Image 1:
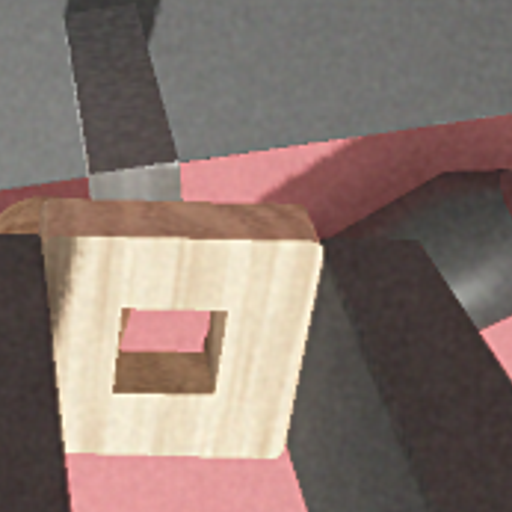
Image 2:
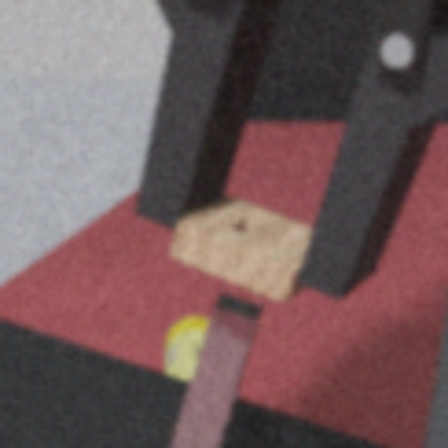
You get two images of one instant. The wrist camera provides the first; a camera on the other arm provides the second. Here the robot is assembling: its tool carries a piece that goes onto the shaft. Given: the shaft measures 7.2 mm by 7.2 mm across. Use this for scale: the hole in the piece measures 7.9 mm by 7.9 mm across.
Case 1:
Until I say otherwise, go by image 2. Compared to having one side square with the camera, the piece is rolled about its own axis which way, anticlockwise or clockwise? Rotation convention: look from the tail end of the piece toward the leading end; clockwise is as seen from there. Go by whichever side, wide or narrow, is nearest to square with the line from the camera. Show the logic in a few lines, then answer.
Across its leading end, its midline runs from [193, 242] to [308, 288]
Square to the camera, that would run from [188, 247] to [312, 282]
So it's rolled about 17° clockwise
Answer: clockwise
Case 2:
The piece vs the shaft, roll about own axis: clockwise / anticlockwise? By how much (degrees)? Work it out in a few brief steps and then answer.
Across its leading end, its midline runs from [193, 242] to [308, 288]
Matched to the shaft, that would run from [190, 245] to [311, 284]
So it's rolled about 11° clockwise
Answer: clockwise, 11°
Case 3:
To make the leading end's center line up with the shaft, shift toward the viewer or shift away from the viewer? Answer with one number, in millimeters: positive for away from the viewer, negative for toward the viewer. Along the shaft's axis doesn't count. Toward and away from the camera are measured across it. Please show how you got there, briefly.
Image 2: leading end at [250, 265], shaft at [239, 306]
Image 1: leading end at [160, 310], shaft at [138, 206]
Let g be the gap along the axis, d the offset away from image 2's camera, and s the offset to the right in image 2
s ≈ -0.1 mm
In image 2 it looks 6.7 mm out along the axis: 0.93 g + 0.37 d = 6.7
In image 1 it looks 8.4 mm out along the axis: 0.5 g - 0.86 d - 0.01 s = 8.4
Solving: g = 9.0 mm, d = -4.5 mm
Answer: +4.5
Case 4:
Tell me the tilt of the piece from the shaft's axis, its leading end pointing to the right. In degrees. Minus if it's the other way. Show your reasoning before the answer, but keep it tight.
Leading end at [250, 265]
10 mm back along its center line: [267, 207]
If it were straight, that would be at [268, 207]
The difference has a component of 0.6 px to the left
At about 6.49 px/mm, that's 0.6 / 6.49 = 0.1 mm
Its tail end leans asin(0.1 / 10) = 1° that way, so its leading end points to the right
Answer: +1
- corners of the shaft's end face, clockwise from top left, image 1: [89, 174], [179, 161], [186, 237], [99, 249]
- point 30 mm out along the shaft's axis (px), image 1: [187, 434]
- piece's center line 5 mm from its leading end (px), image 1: [167, 346]
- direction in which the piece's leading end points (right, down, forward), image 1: [0.04, -0.57, 0.82]
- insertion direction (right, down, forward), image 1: [0.03, -0.57, 0.82]
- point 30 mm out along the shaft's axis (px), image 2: [290, 134]
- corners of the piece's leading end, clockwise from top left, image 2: [167, 257], [218, 228], [329, 272], [285, 304]
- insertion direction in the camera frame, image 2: [-0.31, 0.89, 0.33]
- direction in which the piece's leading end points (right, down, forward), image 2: [-0.30, 0.90, 0.33]
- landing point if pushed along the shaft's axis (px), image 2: [235, 316]
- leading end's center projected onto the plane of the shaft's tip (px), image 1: [147, 250]
